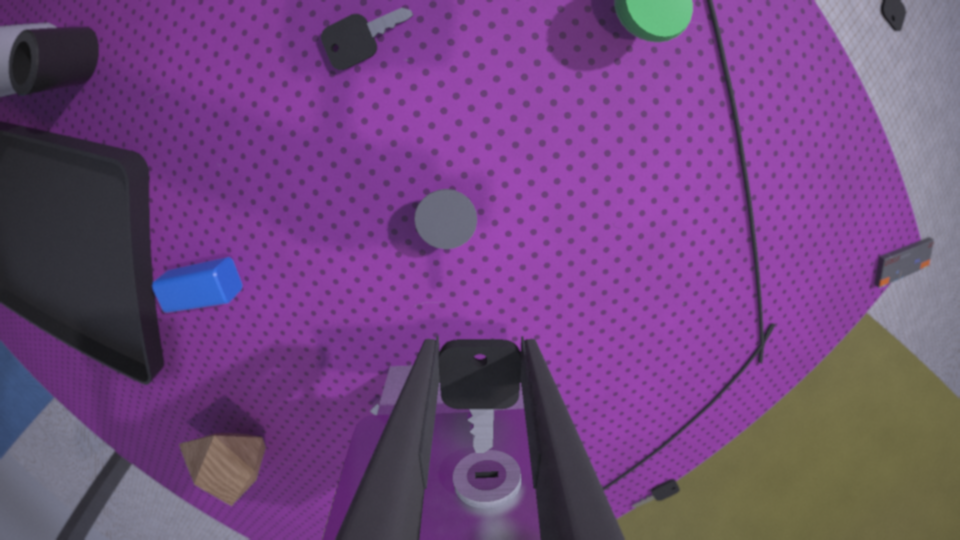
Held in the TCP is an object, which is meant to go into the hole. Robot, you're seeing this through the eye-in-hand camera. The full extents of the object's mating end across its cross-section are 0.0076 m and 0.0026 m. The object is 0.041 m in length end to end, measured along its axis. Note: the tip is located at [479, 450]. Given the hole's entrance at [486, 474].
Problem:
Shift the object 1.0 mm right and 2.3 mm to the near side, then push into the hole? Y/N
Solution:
No. That move goes the wrong way. Tilt the object's rear end 5 degrees left, pivoting on its tip. Move the object 1.0 mm right and 2.3 mm to the far side. Then guide it straight in.
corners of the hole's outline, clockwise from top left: [474, 472], [498, 470], [498, 477], [474, 478]
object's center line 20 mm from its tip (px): [479, 403]
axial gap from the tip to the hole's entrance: 16.3 mm
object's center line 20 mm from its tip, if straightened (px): [473, 404]
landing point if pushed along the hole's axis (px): [484, 480]
